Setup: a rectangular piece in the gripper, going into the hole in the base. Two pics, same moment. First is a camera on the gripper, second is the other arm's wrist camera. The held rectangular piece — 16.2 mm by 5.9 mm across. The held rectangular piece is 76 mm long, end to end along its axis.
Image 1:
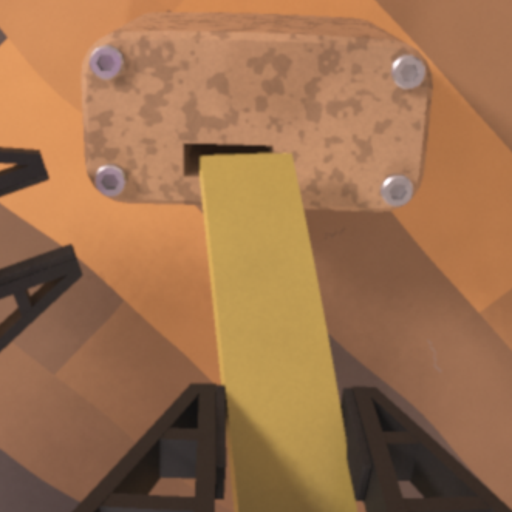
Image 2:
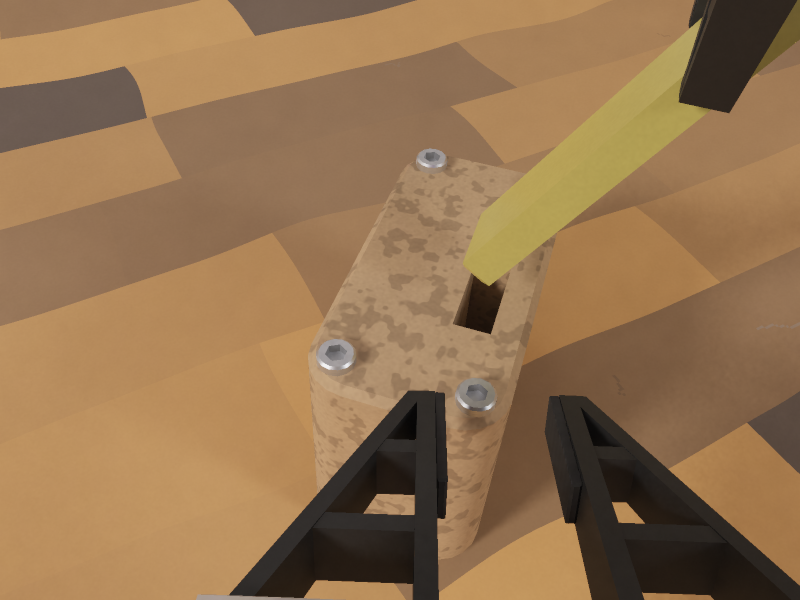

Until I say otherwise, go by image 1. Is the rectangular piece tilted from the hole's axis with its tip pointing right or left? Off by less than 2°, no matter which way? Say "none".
Left
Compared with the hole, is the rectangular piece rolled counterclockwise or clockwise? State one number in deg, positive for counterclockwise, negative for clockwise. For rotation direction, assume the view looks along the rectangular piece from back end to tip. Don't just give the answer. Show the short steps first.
Across its tip, its midline runs from (204, 163) to (283, 160)
Matched to the hole, that would run from (204, 163) to (284, 159)
So it's rolled about 1° clockwise
Final answer: -1
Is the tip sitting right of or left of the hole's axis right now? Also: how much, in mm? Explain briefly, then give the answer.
Tip at (244, 161), hole at (227, 160)
Gap along the axis ≈ 7.0 mm
Pushed straight in, it lands at (245, 151)
Its miss has a component of 16.6 px right
Scale that way ≈ 5.29 px/mm
Offset = 16.6 / 5.29 = 3.1 mm
Final answer: Right, 3.1 mm
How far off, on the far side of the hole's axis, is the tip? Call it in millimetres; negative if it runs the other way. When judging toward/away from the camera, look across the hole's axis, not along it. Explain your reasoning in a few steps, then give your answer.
Image 1: tip at (244, 161), hole at (227, 160)
Image 2: tip at (481, 251), hole at (483, 294)
Let g be the gap along the axis, d the offset away from image 1's camera, and s the offset to the right in image 1
s ≈ 3.1 mm
In image 1 it looks -0.2 mm out along the axis: 0.28 g + 0.96 d - 0.04 s = -0.2
In image 2 it looks 7.3 mm out along the axis: 0.69 g - 0.11 d + 0.71 s = 7.3
Solving: g = 7.0 mm, d = -2.1 mm
Final answer: -2.1
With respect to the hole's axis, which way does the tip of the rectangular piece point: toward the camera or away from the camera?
Toward
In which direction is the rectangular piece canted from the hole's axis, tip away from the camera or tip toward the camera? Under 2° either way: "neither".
Toward
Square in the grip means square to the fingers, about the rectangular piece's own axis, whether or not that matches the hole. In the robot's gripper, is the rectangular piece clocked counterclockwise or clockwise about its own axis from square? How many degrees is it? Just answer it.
Clockwise, 1°
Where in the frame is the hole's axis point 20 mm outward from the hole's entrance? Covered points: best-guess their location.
(223, 194)
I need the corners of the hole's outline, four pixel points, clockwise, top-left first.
(183, 143), (273, 145), (271, 179), (183, 176)
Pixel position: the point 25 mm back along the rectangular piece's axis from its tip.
(262, 280)
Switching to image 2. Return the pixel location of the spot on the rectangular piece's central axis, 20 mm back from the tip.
(566, 179)
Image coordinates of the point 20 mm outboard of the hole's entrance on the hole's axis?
(499, 207)
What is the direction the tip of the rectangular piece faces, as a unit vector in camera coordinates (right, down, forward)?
[-0.60, 0.52, 0.61]
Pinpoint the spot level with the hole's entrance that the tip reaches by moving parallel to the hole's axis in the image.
(476, 279)
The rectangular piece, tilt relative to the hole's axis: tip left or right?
Left
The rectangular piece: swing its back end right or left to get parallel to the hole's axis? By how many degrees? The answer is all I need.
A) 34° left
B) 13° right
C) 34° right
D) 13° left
A
